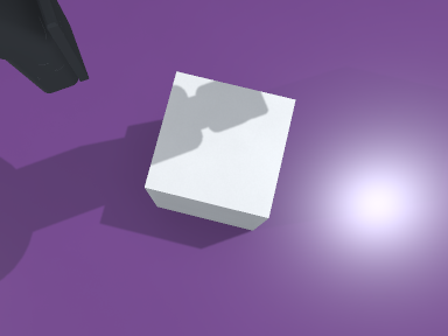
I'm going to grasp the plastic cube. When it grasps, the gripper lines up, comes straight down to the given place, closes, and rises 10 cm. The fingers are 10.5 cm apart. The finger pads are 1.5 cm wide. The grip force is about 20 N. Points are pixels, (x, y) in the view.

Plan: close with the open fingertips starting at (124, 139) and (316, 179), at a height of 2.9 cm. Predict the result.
It's held firmly, and lifts cleanly.
